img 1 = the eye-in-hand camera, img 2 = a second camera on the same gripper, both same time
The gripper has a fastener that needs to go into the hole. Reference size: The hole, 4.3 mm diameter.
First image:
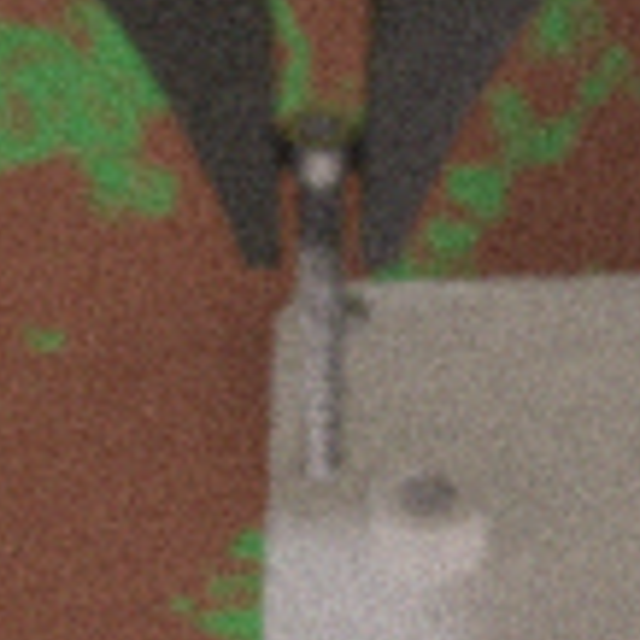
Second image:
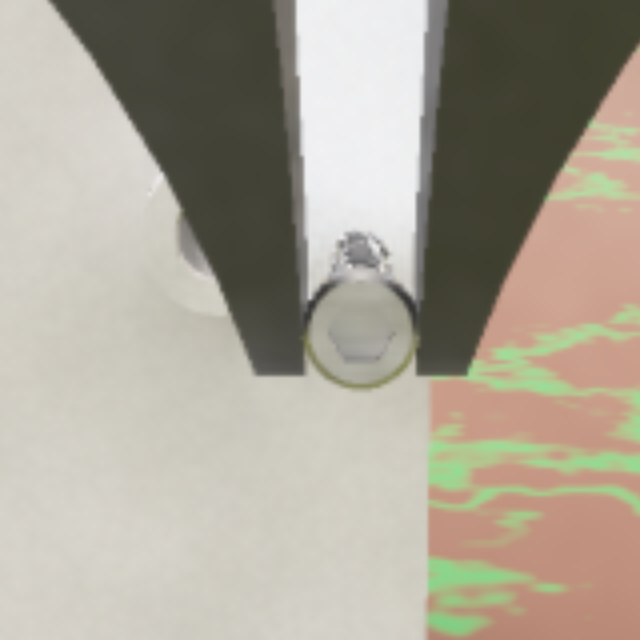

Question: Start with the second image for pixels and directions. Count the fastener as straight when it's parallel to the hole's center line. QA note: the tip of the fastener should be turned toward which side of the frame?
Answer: Left
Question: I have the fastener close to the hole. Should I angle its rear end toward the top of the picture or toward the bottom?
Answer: Bottom
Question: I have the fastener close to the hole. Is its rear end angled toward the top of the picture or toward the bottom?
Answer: Top
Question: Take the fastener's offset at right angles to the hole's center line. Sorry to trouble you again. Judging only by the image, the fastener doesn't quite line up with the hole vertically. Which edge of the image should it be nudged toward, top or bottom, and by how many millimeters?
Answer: Top, 0.8 mm
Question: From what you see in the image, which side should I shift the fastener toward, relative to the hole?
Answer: The left
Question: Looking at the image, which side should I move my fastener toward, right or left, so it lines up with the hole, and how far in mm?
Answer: Left, 7.2 mm
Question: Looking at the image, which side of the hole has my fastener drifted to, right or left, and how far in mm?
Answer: Right, 7.2 mm
